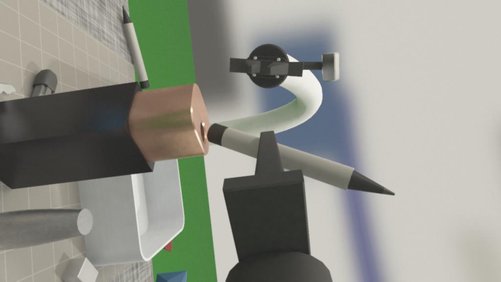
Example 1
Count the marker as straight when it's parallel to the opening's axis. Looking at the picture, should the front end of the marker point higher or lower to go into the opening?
lower
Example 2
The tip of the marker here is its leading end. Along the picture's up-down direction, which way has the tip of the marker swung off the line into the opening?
Upward
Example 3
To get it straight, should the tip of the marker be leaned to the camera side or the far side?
Lean it 20° to the camera side.
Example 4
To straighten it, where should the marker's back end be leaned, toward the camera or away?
It should be leaned away from the camera.
